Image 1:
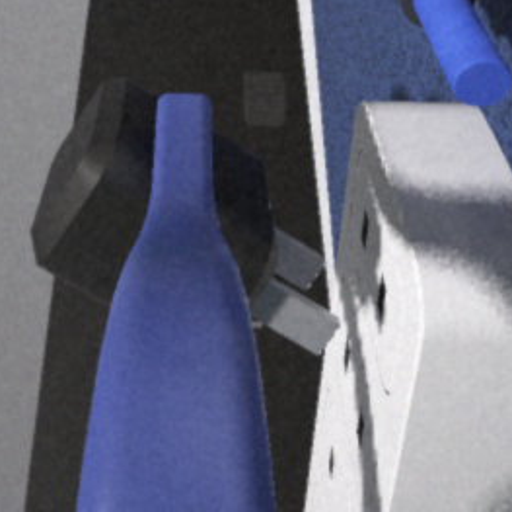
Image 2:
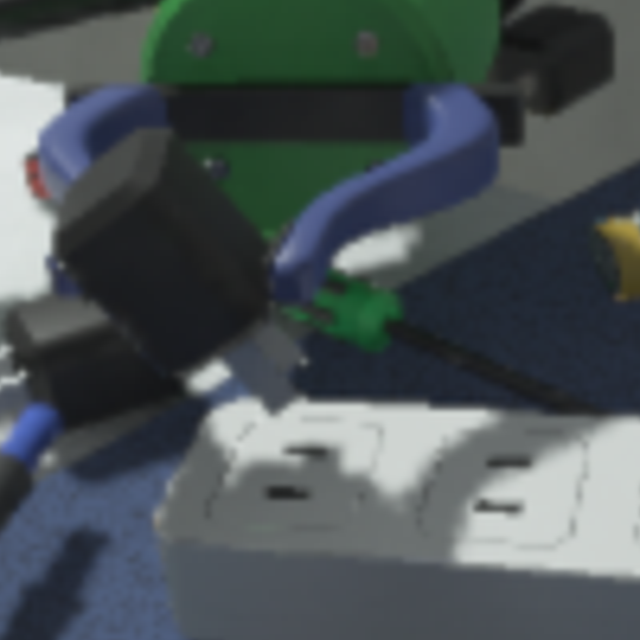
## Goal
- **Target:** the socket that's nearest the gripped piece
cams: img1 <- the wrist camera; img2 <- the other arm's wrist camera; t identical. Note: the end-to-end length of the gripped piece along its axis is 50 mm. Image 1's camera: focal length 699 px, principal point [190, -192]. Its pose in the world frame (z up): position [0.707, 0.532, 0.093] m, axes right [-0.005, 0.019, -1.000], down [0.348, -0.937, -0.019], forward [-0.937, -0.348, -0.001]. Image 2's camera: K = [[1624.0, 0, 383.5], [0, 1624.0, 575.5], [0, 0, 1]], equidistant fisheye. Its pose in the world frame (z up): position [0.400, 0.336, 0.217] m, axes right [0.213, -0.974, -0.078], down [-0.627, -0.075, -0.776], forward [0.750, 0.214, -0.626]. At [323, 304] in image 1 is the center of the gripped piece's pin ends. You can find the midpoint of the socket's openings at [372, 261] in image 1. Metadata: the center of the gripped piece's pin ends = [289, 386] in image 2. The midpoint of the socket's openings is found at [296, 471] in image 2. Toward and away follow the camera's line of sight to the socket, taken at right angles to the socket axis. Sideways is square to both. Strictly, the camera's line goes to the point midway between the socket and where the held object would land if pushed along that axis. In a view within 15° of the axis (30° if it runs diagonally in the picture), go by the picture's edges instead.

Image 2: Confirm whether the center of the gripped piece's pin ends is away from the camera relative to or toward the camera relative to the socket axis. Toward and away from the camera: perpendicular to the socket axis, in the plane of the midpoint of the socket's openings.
away
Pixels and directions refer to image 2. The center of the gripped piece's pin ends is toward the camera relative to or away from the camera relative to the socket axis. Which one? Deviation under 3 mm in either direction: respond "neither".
away
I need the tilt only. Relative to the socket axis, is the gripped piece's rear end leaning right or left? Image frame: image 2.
left
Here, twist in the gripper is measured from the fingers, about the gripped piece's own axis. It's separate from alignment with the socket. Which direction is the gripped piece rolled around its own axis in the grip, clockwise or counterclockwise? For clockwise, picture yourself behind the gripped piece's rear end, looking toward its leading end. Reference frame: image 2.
counterclockwise
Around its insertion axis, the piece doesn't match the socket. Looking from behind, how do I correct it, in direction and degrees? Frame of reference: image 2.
Clockwise by 13.5°
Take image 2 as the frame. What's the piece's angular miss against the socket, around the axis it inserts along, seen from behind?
13.5 degrees counterclockwise
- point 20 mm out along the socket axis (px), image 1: [263, 259]
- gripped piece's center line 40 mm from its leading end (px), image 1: [121, 183]
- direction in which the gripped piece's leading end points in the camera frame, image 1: [0.84, 0.54, 0.07]
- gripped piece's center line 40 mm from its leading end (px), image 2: [138, 222]
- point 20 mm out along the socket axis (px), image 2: [283, 372]
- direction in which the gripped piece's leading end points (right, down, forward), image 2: [0.59, 0.62, 0.51]
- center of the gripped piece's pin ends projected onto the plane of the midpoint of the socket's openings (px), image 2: [296, 438]
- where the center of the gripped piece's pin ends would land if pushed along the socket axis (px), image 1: [388, 305]
